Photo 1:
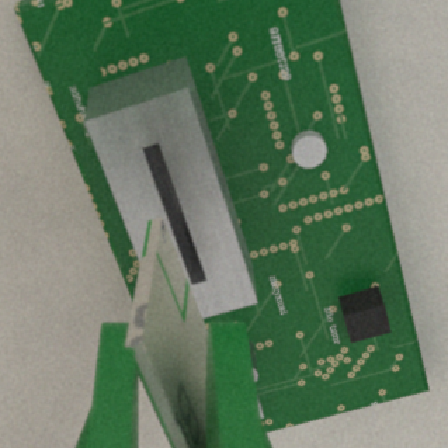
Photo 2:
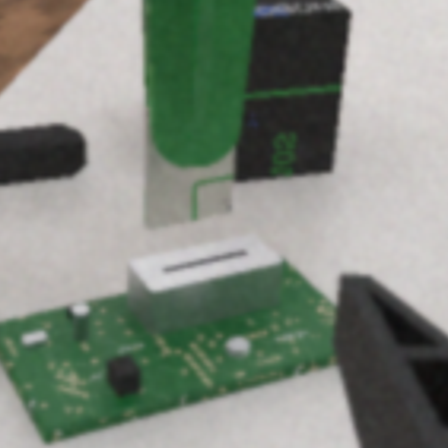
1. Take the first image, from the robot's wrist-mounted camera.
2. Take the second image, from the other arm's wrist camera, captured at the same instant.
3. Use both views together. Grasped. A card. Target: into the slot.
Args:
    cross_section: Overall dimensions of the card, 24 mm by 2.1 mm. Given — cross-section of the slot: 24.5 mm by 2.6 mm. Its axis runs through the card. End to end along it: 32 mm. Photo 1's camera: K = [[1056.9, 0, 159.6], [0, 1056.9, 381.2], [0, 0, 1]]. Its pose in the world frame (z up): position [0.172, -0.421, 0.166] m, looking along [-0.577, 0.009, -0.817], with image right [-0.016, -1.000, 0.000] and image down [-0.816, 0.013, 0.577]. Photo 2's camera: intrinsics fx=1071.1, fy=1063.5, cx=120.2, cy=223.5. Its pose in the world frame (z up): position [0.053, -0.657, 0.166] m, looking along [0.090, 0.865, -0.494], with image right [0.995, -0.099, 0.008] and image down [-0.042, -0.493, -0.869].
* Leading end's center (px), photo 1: (183, 288)
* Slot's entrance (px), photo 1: (175, 217)
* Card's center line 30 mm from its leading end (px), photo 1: (169, 412)
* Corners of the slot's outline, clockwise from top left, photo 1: (142, 148), (158, 143), (207, 280), (191, 285)
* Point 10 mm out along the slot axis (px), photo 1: (176, 247)
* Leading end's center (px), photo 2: (188, 220)
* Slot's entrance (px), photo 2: (205, 261)
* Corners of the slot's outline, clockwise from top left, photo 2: (160, 268), (244, 249), (248, 254), (165, 273)
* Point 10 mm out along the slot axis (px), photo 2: (207, 228)
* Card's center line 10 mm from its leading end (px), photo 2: (189, 184)
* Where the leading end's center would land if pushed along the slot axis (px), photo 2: (186, 264)
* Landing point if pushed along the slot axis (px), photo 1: (182, 246)
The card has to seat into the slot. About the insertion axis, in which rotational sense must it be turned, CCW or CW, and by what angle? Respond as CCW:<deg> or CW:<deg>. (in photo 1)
CW:2
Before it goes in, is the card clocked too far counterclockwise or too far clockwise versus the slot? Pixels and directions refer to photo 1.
counterclockwise
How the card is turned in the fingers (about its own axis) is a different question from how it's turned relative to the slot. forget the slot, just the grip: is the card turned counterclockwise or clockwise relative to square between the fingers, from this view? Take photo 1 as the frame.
counterclockwise
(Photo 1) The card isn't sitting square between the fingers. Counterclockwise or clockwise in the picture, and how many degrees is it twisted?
Counterclockwise, 20°
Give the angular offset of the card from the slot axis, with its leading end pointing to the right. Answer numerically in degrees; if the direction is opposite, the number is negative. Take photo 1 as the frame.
4
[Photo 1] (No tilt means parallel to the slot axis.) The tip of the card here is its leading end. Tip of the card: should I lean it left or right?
Left.
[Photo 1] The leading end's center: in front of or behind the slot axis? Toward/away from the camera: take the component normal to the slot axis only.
Behind
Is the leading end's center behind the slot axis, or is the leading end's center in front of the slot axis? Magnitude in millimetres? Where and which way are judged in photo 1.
Behind, 5.1 mm
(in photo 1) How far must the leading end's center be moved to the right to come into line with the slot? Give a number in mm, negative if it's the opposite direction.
-0.8
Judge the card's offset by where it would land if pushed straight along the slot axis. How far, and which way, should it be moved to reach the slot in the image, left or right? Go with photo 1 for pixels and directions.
0.8 mm left
